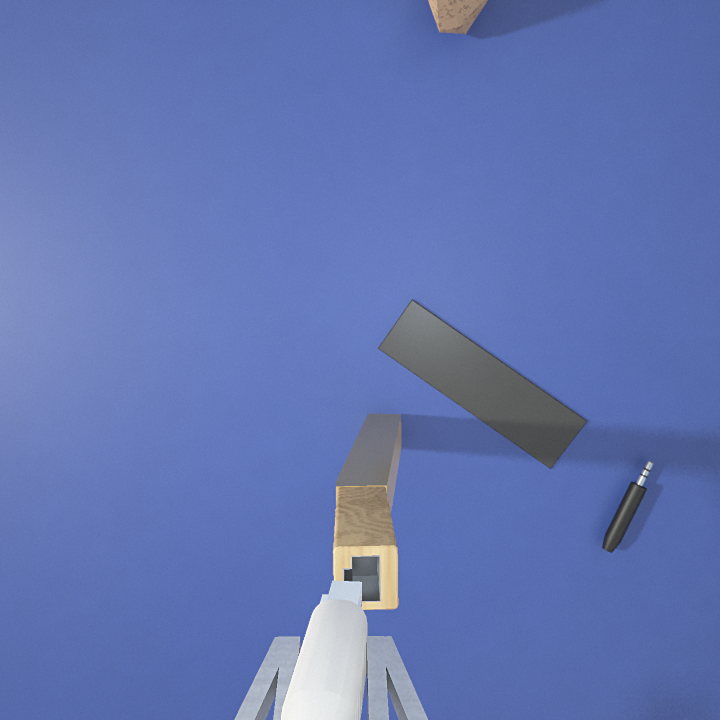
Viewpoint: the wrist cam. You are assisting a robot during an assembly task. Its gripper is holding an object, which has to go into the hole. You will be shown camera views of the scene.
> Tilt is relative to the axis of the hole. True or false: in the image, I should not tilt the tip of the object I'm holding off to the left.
False
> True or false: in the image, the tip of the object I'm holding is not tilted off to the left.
True
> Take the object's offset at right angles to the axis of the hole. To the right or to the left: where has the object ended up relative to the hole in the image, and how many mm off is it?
To the left, 4.7 mm
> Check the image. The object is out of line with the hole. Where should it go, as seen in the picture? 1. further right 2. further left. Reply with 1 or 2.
1
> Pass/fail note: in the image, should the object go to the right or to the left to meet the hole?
To the right
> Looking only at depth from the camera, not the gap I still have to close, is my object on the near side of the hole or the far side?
It's on the near side.
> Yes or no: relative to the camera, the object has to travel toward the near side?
No
